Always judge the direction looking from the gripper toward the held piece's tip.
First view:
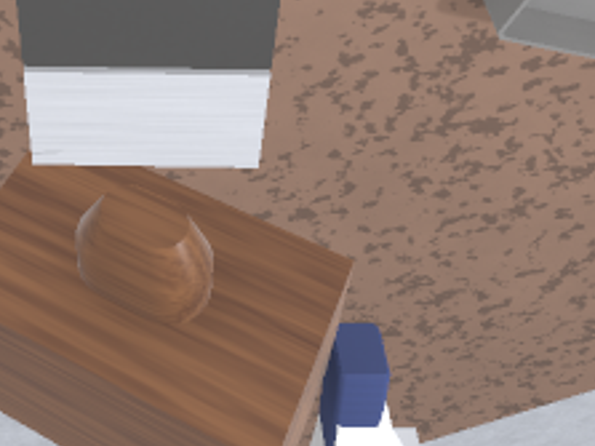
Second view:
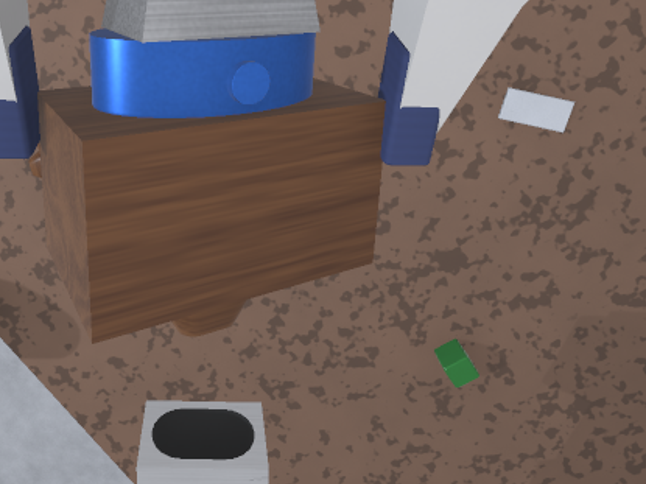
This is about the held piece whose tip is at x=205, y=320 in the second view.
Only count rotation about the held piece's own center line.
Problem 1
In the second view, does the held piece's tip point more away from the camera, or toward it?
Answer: Away
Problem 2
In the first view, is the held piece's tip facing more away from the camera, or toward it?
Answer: Toward
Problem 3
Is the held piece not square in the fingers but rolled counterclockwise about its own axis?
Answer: Yes
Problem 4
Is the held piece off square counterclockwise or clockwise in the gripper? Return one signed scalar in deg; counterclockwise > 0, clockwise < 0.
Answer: 27
